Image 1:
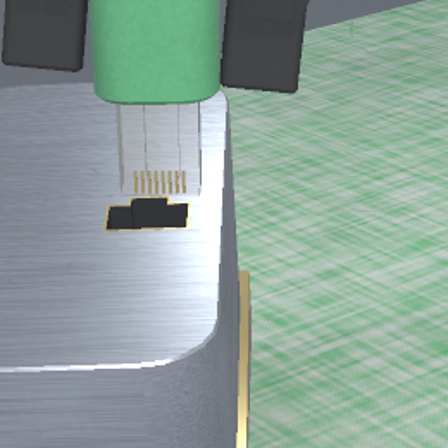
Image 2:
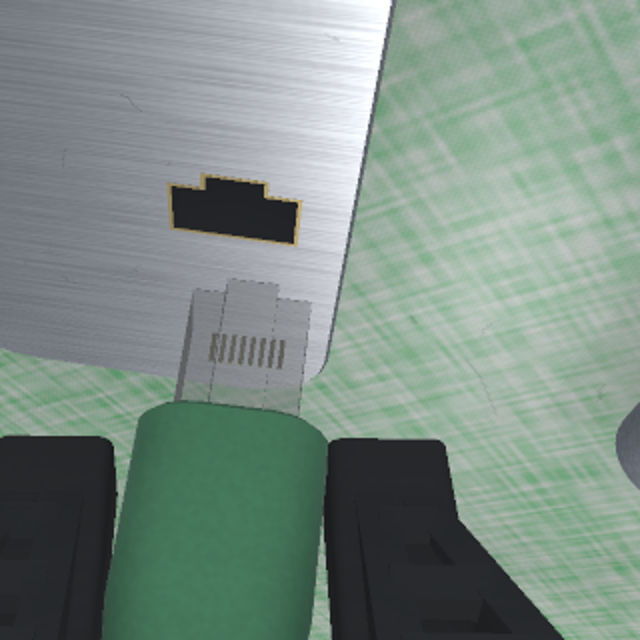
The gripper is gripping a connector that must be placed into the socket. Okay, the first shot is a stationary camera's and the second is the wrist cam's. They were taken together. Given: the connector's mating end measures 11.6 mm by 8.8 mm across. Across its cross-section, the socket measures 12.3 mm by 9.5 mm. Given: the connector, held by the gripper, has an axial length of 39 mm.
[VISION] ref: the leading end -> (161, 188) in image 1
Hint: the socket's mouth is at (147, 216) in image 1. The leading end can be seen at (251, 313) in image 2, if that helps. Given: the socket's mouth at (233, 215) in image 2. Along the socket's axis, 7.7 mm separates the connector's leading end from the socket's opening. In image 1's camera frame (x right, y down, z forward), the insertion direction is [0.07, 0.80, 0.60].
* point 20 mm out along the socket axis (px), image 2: (199, 397)

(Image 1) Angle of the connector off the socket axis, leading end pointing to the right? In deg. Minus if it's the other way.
-3
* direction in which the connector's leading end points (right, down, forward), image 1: [0.03, 0.87, 0.50]

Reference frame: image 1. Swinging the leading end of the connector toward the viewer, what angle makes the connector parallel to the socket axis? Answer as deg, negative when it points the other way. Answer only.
-7

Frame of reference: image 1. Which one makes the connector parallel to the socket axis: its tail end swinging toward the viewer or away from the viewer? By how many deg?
7° toward
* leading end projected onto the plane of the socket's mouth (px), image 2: (262, 248)
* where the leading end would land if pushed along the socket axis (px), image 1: (165, 233)

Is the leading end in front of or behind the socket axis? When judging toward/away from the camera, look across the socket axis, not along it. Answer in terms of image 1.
in front
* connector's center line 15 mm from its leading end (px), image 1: (157, 89)
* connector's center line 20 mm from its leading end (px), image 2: (225, 489)

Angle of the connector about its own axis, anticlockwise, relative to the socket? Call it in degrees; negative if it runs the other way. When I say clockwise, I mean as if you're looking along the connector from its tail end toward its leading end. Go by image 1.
0
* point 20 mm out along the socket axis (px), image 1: (136, 96)

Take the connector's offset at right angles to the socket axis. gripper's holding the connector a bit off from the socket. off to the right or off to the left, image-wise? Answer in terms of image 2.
to the right

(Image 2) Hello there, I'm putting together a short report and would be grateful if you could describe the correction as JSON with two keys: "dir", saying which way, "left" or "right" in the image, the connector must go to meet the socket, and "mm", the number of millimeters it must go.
{"dir": "left", "mm": 3.4}

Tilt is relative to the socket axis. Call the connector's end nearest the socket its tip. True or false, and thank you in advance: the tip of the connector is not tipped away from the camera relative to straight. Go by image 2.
False

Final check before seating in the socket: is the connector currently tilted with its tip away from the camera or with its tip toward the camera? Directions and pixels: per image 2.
It is tilted with its tip 7° away from the camera.
